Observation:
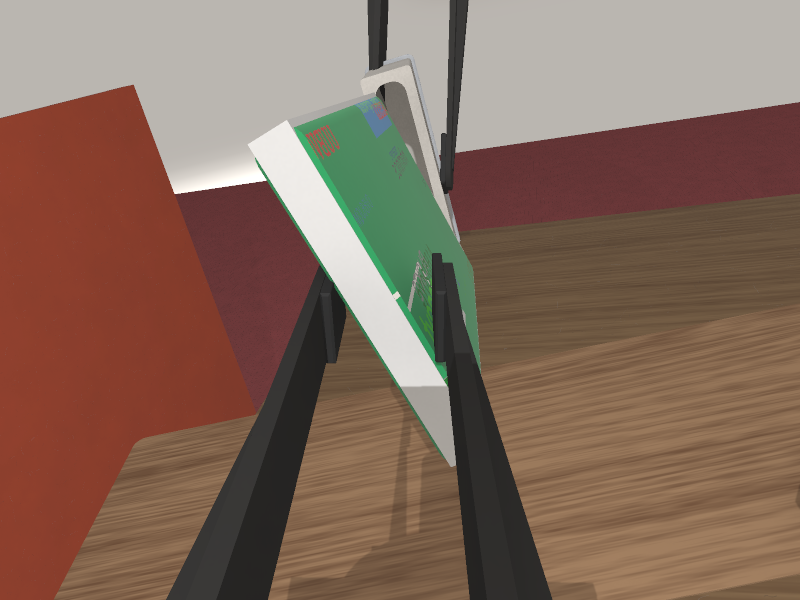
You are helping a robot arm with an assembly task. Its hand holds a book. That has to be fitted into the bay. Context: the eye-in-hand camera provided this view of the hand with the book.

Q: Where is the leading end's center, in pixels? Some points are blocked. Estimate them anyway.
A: [416, 193]
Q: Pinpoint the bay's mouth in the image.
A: [416, 185]
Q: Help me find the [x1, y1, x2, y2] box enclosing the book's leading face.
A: [358, 97, 470, 280]
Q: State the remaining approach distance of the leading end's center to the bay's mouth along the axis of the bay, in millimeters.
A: Unclear from nearly end-on: roughly 0 to 17 mm. A side view would settle it.
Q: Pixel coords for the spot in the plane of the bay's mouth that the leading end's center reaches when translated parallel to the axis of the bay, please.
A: [416, 187]
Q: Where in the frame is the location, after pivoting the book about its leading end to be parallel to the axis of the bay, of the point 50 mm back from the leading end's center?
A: [418, 238]
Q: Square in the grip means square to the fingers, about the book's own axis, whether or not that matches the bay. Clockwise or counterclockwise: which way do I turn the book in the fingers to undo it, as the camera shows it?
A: clockwise
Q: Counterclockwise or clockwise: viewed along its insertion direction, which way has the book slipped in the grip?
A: It has slipped counterclockwise in the grip.
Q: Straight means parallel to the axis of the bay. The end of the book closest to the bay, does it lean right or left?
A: It leans right.
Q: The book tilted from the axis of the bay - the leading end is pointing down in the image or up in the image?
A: down
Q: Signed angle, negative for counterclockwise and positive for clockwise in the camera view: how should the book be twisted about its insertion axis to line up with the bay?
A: 14°
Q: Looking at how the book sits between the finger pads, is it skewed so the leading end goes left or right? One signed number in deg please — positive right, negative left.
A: 4
